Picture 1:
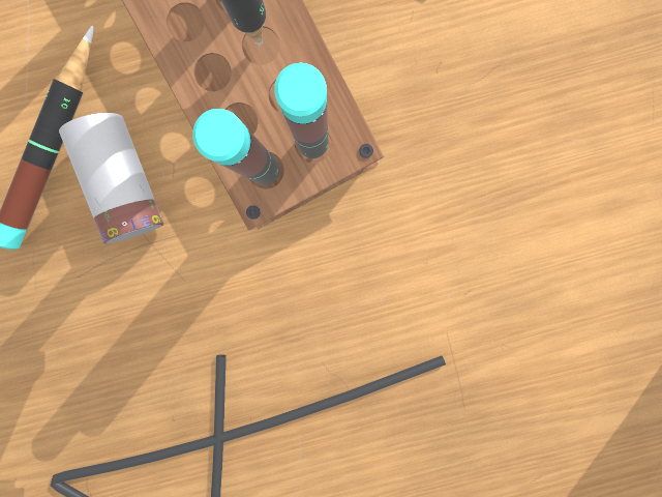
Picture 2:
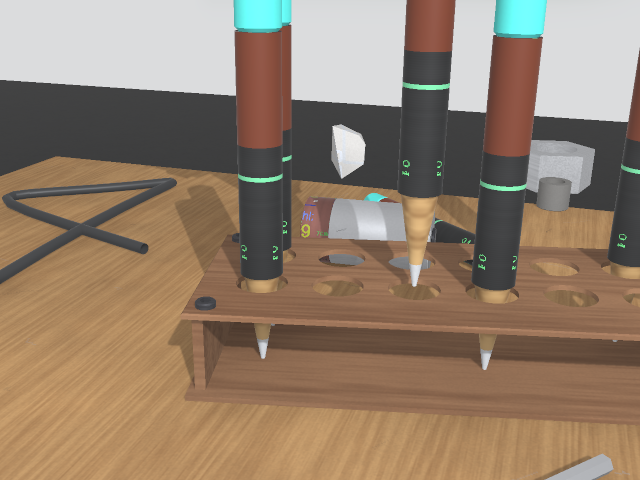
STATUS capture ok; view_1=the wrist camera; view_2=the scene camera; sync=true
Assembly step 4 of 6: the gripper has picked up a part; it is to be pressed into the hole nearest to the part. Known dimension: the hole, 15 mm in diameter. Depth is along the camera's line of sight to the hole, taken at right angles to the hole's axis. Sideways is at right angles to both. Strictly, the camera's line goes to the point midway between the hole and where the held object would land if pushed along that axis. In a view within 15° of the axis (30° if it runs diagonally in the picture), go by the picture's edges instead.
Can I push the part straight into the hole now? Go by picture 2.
Yes. It's lined up and straight, so guide it straight in.
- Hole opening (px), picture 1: (260, 45)
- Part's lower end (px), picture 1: (260, 44)
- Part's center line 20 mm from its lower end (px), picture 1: (251, 23)
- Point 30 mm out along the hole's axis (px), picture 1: (247, 11)
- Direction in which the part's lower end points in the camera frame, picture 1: [0.00, -0.08, 1.00]
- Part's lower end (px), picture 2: (414, 285)
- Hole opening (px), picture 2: (414, 288)
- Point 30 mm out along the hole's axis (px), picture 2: (420, 187)
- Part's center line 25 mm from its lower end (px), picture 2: (419, 201)
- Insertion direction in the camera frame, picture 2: [-0.01, 0.94, 0.34]
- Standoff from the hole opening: 1.0 mm
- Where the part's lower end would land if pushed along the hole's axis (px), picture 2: (413, 288)
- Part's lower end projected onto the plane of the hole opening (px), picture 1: (260, 45)
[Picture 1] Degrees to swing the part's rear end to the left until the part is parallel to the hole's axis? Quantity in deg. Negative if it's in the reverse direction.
0.0
